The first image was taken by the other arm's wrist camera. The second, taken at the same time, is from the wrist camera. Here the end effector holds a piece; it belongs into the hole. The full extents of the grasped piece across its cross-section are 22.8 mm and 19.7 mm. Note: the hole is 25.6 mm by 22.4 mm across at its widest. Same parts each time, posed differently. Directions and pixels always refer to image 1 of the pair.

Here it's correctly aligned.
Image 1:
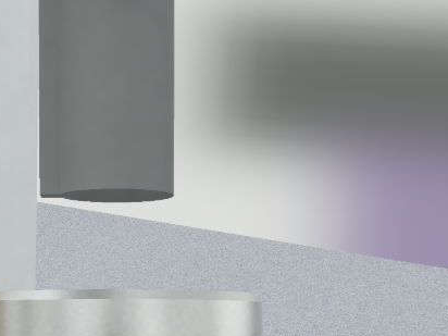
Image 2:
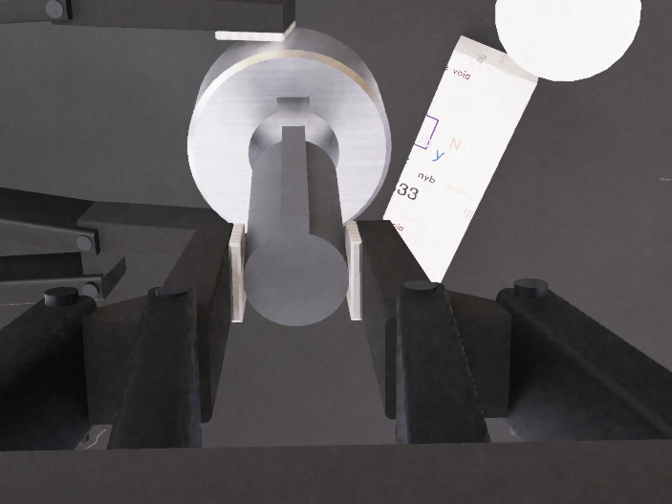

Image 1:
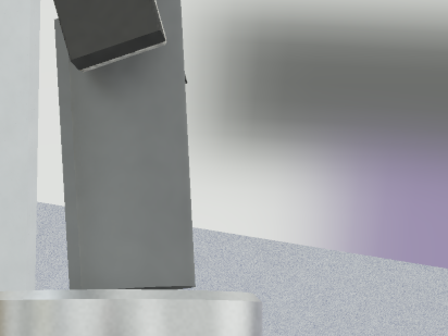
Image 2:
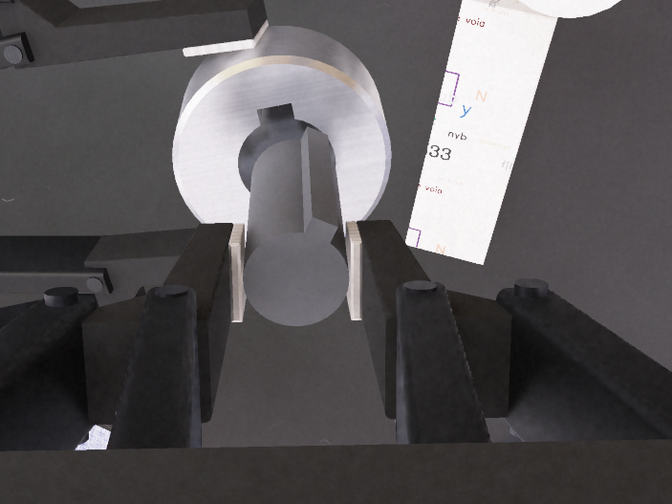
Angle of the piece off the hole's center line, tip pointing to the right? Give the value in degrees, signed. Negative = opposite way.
+3.1

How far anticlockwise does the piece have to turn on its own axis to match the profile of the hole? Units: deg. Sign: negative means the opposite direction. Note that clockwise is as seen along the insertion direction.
+34.9
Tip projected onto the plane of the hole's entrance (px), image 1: [138, 295]
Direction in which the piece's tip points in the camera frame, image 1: [0.05, 1.00, 0.05]

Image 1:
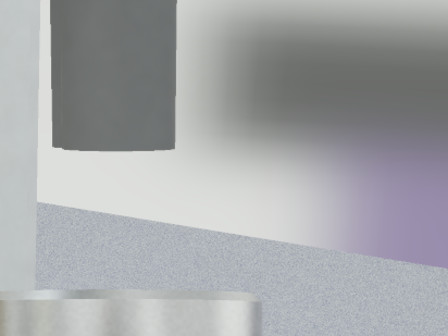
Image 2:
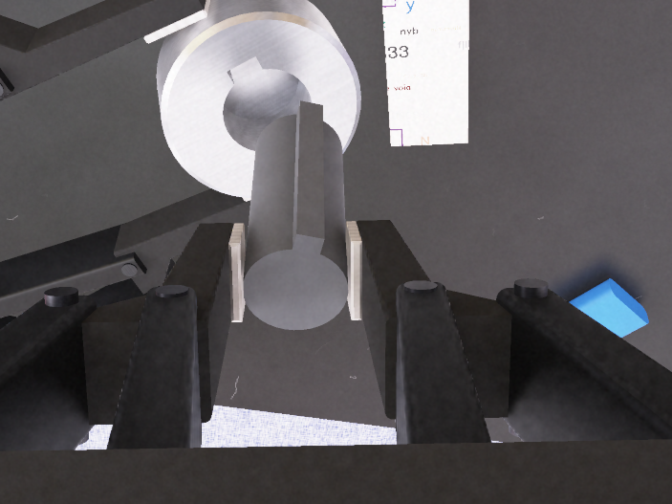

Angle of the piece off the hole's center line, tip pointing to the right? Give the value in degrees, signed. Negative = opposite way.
+0.1

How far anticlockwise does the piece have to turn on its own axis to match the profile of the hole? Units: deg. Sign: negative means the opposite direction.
+37.6
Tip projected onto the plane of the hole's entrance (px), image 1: [118, 295]
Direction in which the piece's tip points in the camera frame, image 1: [0.00, 0.97, 0.26]

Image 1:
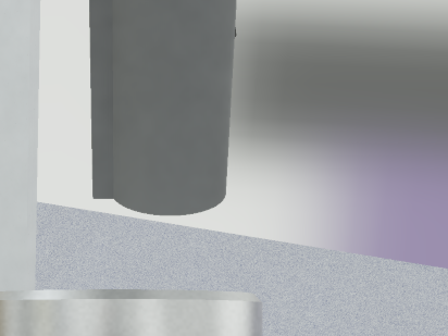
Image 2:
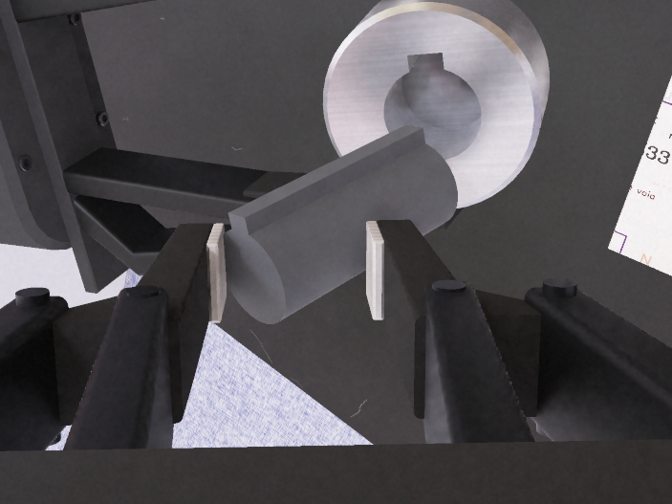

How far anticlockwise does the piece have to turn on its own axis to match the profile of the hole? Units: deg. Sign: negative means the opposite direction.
-1.8
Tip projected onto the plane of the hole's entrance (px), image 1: [168, 294]
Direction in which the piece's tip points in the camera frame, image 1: [0.01, 0.83, 0.56]

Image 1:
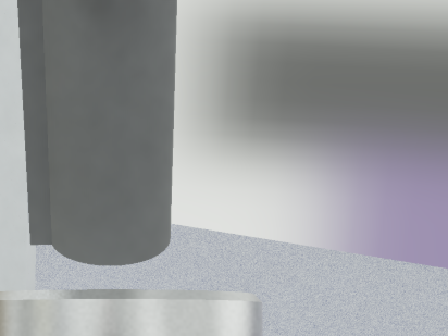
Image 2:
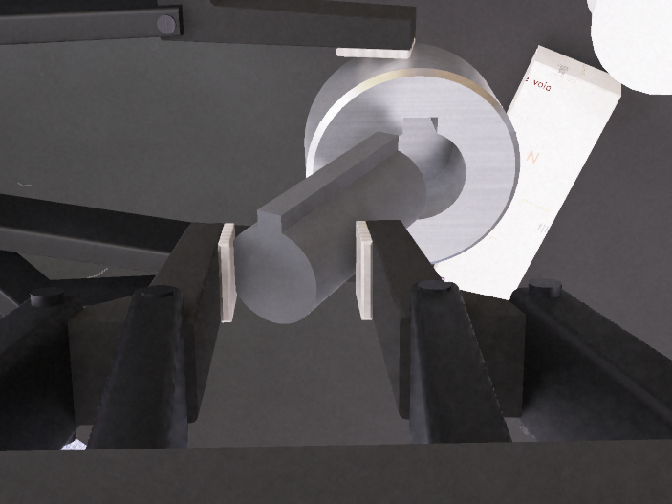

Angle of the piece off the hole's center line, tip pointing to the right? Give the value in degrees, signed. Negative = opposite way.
+0.2

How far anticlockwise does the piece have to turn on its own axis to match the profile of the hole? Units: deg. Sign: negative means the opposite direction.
0.0
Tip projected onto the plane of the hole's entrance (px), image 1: [110, 293]
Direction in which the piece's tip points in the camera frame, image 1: [0.00, 0.82, 0.57]

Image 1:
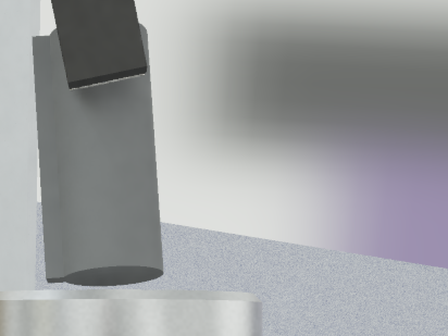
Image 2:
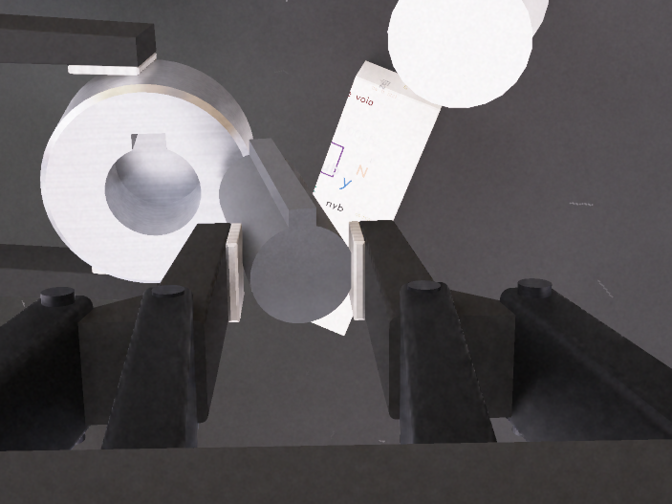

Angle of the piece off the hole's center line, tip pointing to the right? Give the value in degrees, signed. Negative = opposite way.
+3.6

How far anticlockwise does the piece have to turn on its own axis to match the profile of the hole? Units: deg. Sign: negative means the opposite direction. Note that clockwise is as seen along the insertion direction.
+1.0
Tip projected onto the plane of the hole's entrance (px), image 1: [113, 299]
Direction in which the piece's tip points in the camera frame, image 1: [0.06, 0.99, -0.09]
